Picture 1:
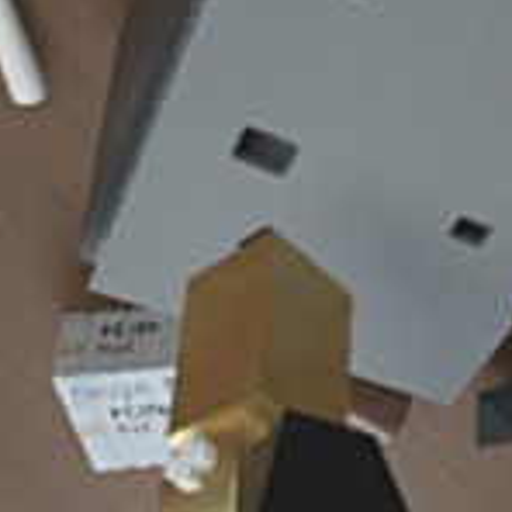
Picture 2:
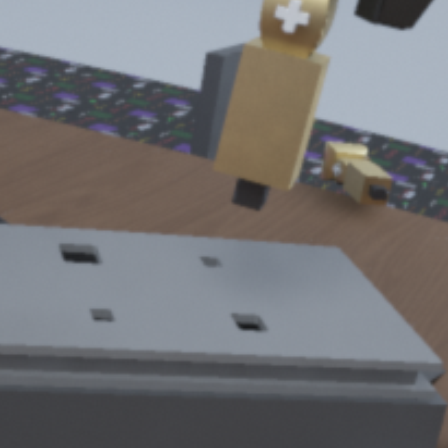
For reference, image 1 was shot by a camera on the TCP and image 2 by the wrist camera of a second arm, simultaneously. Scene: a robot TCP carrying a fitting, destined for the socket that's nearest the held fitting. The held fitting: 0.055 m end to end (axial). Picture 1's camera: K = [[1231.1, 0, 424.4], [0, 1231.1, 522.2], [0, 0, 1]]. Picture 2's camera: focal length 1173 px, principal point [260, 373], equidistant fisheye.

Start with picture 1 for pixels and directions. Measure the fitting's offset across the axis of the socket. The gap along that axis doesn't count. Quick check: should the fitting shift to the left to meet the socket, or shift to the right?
It should shift to the left.

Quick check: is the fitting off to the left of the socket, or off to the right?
It's off to the right.

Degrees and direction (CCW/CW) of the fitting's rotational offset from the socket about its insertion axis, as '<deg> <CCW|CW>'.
25 CW

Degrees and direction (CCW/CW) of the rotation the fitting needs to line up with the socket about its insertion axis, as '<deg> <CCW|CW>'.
25 CCW

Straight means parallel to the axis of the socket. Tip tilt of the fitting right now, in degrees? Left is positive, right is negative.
-2°

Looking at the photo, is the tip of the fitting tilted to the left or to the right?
To the right.

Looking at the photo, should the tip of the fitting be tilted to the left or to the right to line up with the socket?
To the left.

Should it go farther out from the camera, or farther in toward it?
Farther out from the camera, 4 mm.

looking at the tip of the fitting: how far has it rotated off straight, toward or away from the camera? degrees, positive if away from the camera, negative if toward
-4°

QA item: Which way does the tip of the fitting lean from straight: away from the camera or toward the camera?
The tip leans 4° toward the camera.
